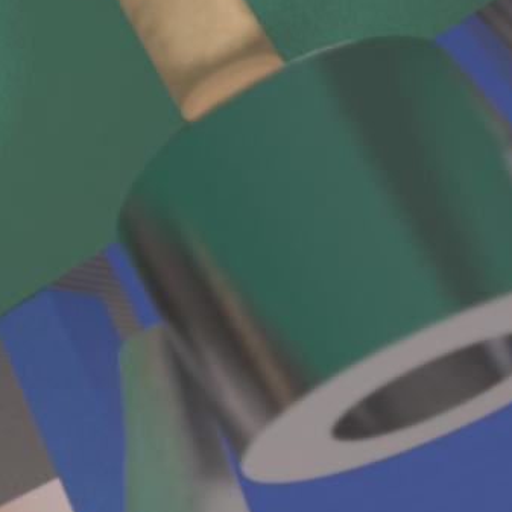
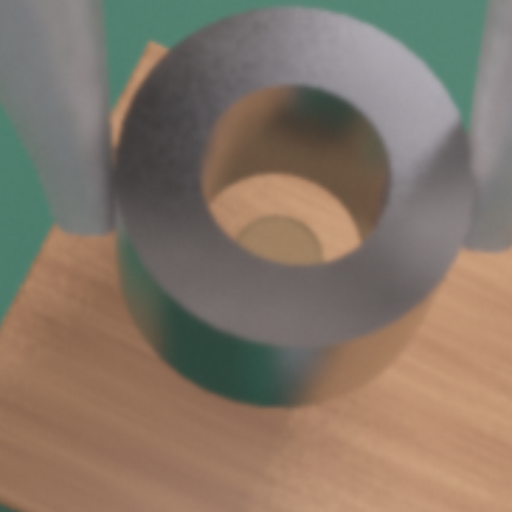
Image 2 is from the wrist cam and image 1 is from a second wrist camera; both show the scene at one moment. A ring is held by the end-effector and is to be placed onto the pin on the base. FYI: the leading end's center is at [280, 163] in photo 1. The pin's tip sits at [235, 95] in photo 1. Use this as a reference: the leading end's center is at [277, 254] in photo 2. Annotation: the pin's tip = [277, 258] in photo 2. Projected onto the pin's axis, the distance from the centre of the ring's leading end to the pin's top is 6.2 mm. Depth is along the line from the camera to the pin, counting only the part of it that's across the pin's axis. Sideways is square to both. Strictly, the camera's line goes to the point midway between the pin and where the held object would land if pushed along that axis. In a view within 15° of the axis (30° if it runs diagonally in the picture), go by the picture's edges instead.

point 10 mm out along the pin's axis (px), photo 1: [300, 204]
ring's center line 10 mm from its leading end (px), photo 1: [354, 272]
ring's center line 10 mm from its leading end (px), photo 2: [287, 215]
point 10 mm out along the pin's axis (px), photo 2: [277, 232]
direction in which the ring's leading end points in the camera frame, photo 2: [-0.18, 0.24, 0.95]
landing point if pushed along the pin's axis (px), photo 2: [277, 269]
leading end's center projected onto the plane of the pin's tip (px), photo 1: [240, 97]

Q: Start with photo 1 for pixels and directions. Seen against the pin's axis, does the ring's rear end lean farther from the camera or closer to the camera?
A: closer

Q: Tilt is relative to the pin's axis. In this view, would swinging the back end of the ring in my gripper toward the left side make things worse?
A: No

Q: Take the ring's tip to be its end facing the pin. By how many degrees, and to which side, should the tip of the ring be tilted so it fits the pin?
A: 3° to the right

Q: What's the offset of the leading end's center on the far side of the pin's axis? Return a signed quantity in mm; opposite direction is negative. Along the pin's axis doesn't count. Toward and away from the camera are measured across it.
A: 1

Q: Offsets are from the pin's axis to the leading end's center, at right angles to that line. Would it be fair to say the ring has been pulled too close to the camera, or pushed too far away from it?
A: pushed
